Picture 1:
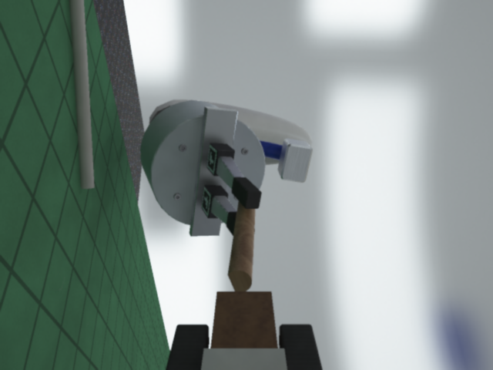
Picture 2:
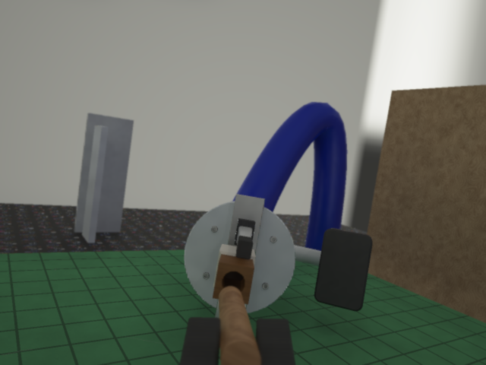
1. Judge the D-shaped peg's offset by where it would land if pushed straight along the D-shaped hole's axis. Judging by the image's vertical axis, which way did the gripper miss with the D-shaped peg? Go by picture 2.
Down

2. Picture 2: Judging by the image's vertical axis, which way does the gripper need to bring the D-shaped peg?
Up

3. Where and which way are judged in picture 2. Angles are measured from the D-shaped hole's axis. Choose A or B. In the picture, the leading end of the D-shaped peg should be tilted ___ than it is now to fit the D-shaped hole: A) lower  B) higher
B

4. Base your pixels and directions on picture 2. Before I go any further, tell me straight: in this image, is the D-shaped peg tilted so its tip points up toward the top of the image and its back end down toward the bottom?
No

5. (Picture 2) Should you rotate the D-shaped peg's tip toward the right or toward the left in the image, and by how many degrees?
Toward the right, 3.7°

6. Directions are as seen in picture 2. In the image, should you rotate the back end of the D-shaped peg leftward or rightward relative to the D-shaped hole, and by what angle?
Leftward, 3.7°

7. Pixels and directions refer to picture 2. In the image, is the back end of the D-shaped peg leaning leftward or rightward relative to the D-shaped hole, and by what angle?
Rightward, 3.7°

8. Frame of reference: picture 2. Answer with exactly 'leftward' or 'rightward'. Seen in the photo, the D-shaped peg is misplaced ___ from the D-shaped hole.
leftward

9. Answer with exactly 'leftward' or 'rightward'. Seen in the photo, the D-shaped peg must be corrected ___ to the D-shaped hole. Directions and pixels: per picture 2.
rightward

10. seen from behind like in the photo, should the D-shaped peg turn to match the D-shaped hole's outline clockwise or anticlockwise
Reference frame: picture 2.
anticlockwise

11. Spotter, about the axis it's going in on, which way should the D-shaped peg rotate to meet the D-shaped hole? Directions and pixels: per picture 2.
Counterclockwise
